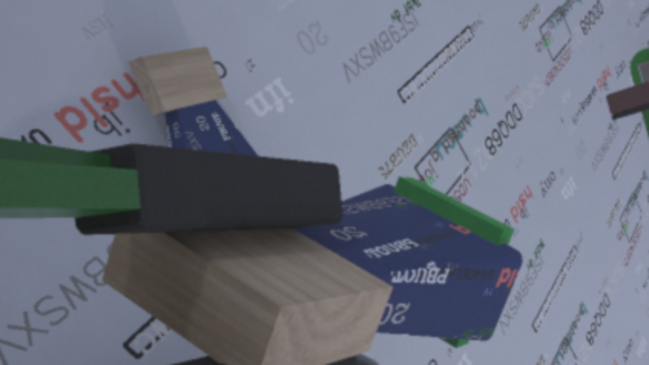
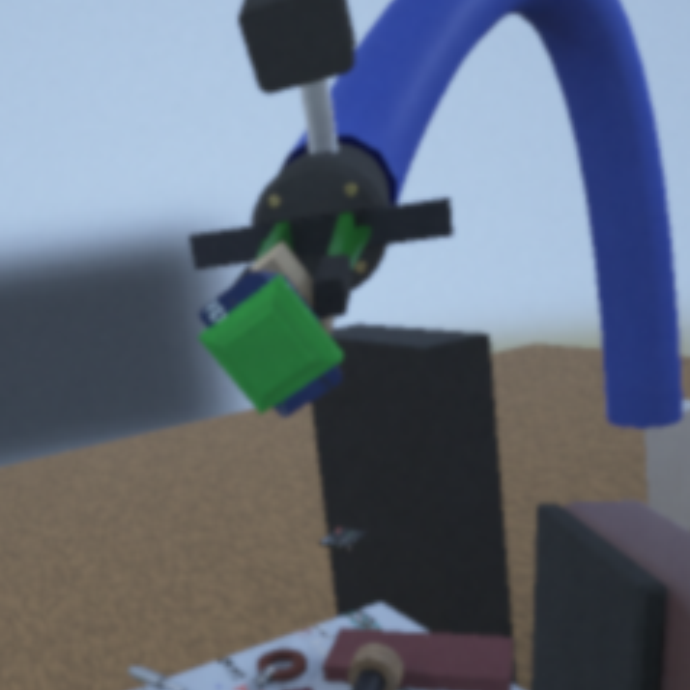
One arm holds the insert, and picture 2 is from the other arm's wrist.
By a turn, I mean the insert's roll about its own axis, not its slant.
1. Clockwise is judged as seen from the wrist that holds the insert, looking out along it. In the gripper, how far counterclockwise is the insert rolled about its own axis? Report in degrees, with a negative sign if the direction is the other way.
-30

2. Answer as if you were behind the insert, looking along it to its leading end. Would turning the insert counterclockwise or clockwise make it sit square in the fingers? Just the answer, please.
counterclockwise

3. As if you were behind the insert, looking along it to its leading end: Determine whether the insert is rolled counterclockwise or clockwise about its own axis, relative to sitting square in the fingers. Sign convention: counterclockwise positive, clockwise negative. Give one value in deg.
-30

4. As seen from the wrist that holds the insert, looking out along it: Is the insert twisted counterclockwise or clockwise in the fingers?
clockwise
